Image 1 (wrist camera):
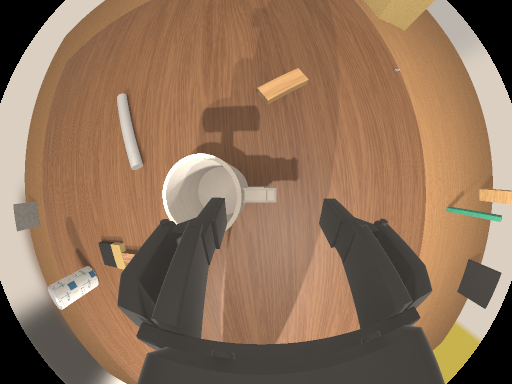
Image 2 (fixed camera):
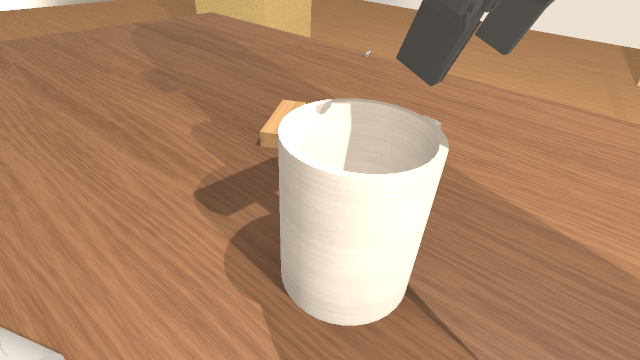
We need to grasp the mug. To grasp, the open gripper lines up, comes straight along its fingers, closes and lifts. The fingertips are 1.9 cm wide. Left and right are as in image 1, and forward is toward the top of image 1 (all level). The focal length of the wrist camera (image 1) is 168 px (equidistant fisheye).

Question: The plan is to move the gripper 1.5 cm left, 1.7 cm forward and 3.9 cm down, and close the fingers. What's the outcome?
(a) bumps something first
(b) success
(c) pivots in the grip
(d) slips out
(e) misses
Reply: b
